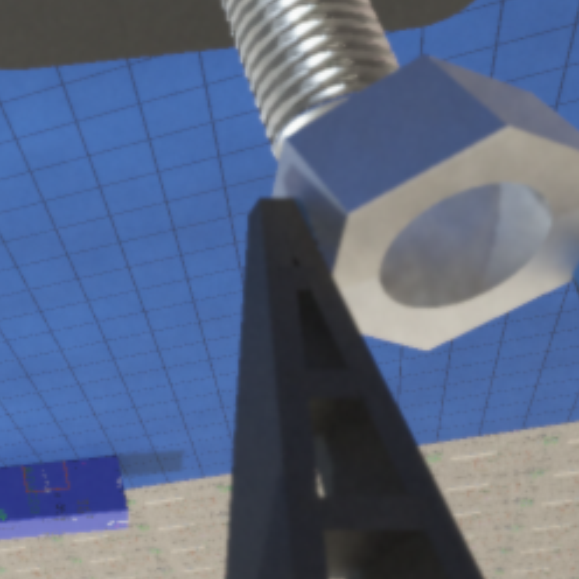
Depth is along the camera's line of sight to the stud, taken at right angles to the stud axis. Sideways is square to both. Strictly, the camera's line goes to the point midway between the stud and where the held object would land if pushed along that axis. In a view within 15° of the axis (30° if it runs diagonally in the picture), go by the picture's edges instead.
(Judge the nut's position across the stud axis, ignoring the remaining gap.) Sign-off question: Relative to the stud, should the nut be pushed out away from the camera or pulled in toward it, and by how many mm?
Out away from the camera, 4.2 mm

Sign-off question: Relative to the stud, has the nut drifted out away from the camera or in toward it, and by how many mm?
In toward the camera, 4.2 mm

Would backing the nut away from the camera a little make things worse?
No

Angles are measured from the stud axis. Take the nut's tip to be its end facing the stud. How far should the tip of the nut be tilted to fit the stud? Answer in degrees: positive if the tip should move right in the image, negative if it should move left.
+14°

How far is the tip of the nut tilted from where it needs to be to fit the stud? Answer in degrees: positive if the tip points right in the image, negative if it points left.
-14°

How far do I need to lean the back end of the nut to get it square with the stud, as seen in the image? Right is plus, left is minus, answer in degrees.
-14°

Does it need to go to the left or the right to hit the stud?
left

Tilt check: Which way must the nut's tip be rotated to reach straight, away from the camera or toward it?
The tip must be rotated 11° toward the camera.

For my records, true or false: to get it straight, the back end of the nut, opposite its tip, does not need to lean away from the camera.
False
